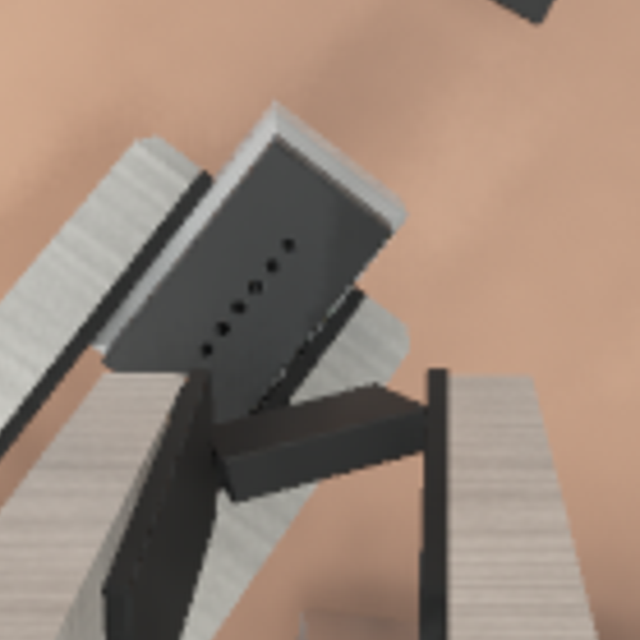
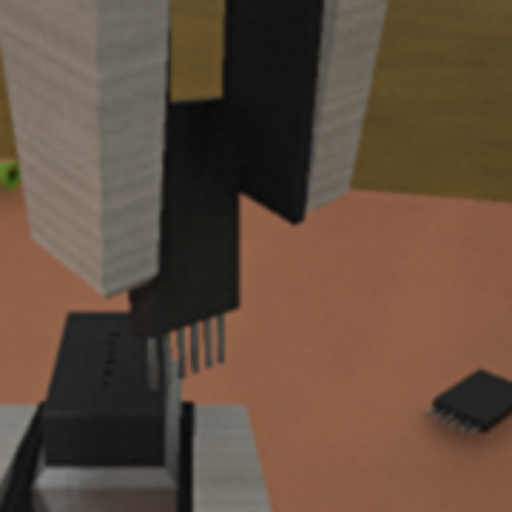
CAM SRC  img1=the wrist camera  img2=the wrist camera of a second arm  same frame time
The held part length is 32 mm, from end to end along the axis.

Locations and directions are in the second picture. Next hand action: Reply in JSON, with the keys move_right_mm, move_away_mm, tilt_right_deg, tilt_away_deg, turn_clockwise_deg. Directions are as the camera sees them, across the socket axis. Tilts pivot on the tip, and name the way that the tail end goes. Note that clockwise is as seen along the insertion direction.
{"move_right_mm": -9.5, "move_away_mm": 7.2, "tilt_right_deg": 1, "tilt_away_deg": -12, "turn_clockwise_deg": -39}
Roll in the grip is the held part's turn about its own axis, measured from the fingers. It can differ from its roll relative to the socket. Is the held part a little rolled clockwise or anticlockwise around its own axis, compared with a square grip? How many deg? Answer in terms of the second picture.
anticlockwise, 13.9°
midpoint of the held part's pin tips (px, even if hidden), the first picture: (286, 416)
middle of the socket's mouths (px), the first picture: (247, 297)
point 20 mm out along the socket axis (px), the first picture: (240, 345)
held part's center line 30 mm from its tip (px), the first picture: (326, 451)
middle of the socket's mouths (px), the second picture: (111, 356)
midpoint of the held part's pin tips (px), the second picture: (188, 375)
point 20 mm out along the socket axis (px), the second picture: (105, 207)
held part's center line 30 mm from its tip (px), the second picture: (182, 121)
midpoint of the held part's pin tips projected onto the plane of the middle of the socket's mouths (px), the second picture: (188, 383)
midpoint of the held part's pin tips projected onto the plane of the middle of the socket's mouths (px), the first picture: (286, 413)
